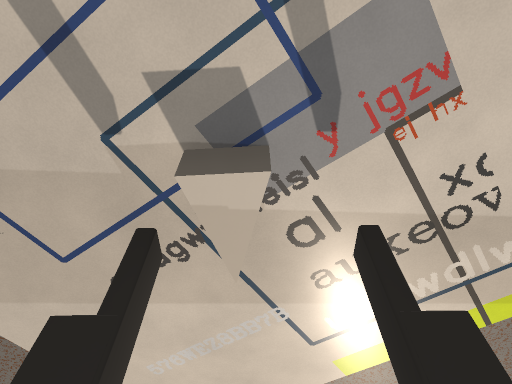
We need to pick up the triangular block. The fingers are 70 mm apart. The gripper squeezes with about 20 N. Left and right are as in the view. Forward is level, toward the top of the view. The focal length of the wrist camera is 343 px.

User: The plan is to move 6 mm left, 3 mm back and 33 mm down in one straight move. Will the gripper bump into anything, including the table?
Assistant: Yes.

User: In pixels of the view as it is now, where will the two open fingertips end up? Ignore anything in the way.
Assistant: (163, 198) and (321, 196)

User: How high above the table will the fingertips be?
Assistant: -6 mm

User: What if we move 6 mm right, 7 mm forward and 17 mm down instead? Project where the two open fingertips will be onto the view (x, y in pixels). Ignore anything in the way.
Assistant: (182, 200) and (361, 197)

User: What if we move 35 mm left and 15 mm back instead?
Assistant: (74, 273) and (257, 270)

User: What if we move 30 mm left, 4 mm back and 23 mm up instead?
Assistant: (46, 304) and (273, 301)

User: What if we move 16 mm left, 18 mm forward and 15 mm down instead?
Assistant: (118, 179) and (309, 176)

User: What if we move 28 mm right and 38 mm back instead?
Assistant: (240, 312) and (407, 310)

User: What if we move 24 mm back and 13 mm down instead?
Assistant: (175, 266) and (339, 263)

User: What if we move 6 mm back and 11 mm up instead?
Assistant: (155, 278) and (361, 275)
